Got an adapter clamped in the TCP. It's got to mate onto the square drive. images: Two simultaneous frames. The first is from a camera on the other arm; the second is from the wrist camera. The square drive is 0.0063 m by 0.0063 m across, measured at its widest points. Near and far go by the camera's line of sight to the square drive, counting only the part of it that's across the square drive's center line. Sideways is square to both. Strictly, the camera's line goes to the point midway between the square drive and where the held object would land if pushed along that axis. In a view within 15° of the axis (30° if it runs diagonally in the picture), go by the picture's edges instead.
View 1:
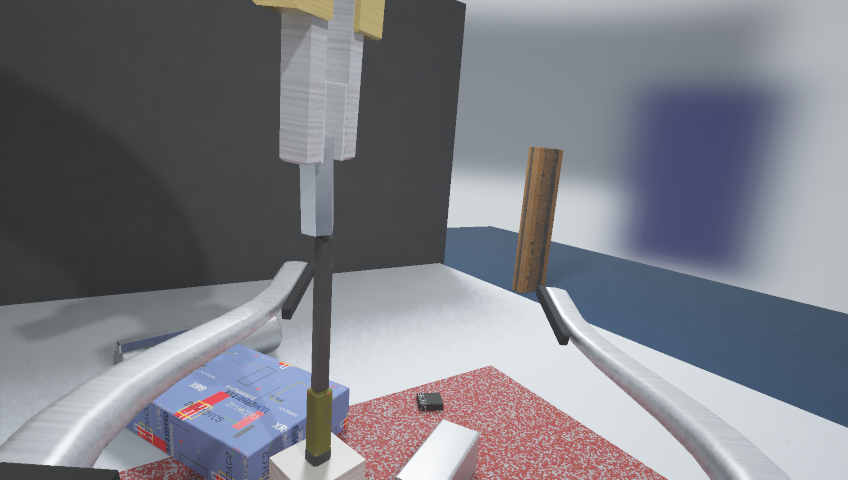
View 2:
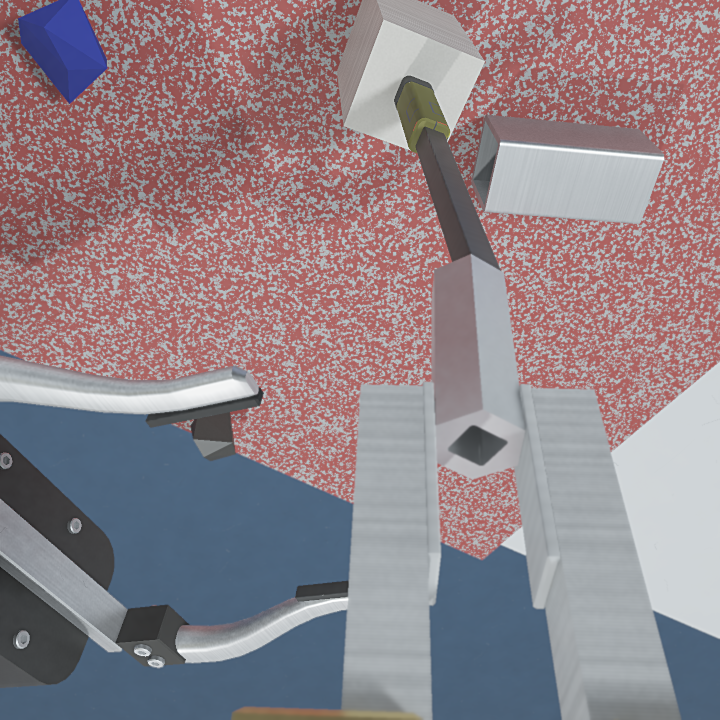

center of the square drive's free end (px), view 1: [324, 235]
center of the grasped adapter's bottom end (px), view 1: [317, 231]
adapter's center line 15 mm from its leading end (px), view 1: [317, 198]
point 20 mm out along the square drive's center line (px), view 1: [325, 191]
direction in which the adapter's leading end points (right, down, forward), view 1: [-0.08, 0.94, 0.33]
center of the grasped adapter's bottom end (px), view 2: [466, 286]
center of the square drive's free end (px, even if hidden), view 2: [482, 285]
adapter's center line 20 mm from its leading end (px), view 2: [471, 353]
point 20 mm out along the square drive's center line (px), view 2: [504, 346]
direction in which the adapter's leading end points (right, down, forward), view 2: [0.06, -0.65, 0.76]
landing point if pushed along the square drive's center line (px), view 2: [465, 281]
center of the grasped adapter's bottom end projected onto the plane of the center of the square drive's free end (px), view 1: [317, 235]

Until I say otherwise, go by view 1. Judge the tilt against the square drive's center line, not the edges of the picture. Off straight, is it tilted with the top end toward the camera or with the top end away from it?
Top toward

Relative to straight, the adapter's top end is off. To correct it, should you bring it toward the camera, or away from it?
away

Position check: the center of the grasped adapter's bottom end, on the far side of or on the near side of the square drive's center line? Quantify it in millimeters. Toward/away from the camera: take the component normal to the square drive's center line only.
near side, 2 mm

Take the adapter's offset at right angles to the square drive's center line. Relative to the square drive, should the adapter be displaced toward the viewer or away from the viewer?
Away from the viewer

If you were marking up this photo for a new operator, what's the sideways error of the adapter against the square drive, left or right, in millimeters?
Left, 3 mm

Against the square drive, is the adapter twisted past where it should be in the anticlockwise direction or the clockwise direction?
clockwise

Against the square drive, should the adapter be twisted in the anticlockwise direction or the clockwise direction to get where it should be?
anticlockwise

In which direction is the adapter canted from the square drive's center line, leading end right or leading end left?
right

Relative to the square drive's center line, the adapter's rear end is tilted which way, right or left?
left
